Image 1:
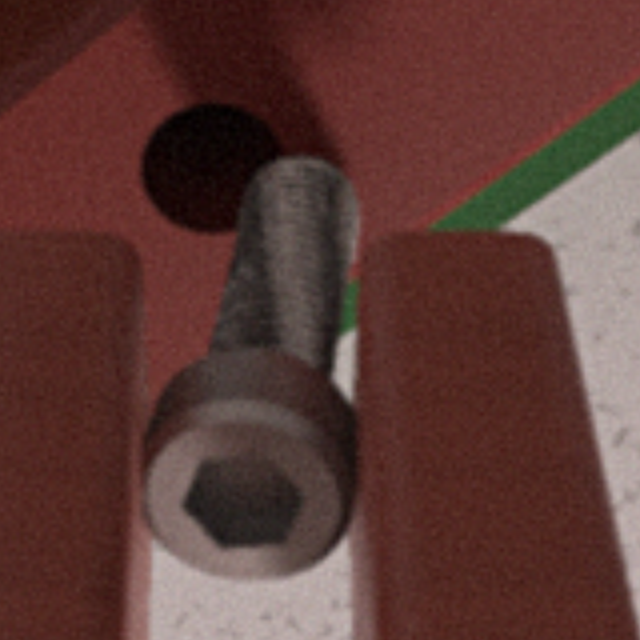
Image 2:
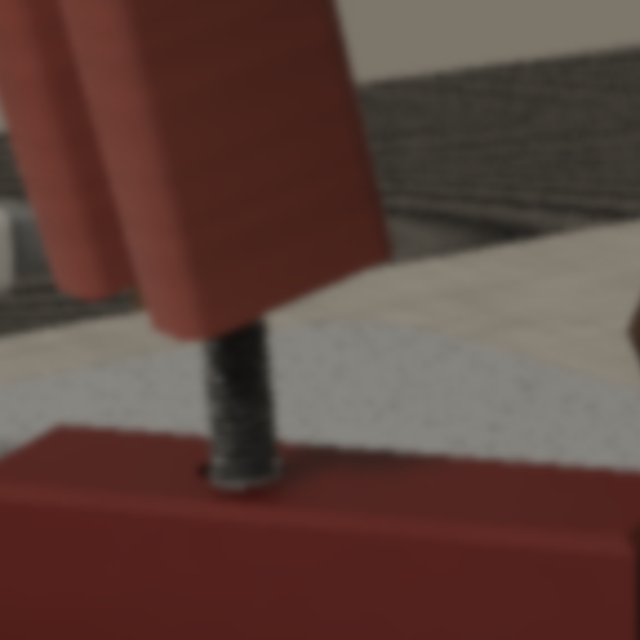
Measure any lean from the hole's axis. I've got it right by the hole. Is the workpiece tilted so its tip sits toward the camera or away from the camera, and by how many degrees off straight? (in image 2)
Tip toward the camera, 6°
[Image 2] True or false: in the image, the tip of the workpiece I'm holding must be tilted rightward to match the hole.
False
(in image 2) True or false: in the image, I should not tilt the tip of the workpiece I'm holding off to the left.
False
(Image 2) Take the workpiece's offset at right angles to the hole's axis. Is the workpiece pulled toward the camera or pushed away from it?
pulled
